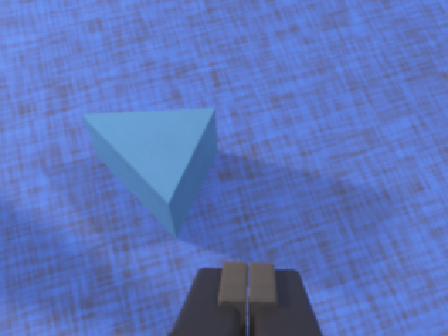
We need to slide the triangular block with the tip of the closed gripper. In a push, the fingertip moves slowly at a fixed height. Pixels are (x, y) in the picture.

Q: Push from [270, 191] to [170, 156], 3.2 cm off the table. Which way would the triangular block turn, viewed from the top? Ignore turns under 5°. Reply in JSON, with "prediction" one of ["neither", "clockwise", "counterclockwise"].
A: {"prediction": "neither"}
